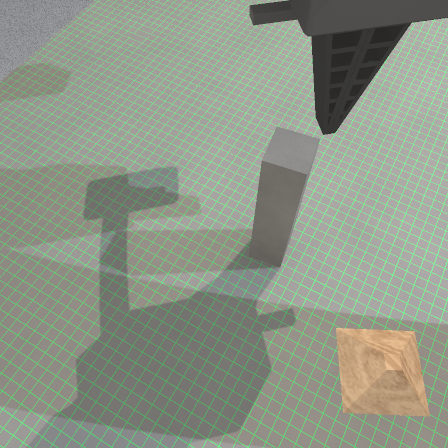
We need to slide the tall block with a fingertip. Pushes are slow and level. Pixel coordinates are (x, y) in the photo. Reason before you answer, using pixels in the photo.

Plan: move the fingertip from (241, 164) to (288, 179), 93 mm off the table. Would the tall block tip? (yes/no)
Center of mass: (278, 207)
The push is 93 mm up, and the edge of the base is 14 mm past the center of mass.
Tipping takes table friction over about 0.2, and most tables have more.
Answer: yes
